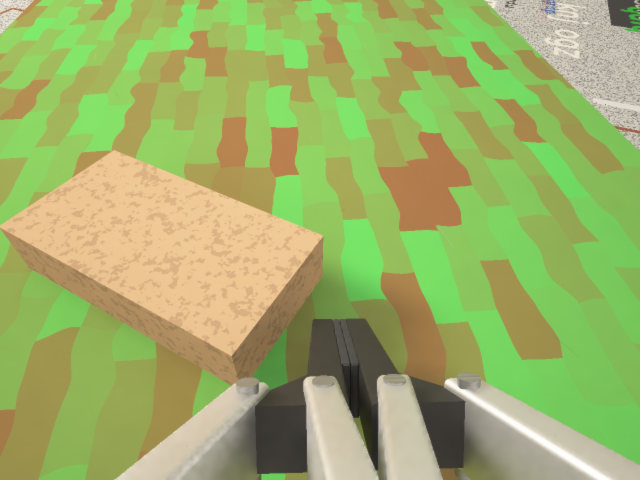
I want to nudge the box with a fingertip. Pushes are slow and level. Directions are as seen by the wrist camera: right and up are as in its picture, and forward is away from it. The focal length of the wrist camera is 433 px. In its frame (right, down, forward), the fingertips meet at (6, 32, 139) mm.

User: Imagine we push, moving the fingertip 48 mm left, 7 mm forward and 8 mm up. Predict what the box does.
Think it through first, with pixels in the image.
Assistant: The push goes from (339, 339) to (196, 309).
In the image, it goes mostly left.
The center of mass is at (168, 252). Projected to the push's height, it's at (169, 256).
The push's line passes below the center of mass.
Pushing left, below the center of mass, turns it clockwise.
Answer: It slides, and turns clockwise by about 15° (seen from above).
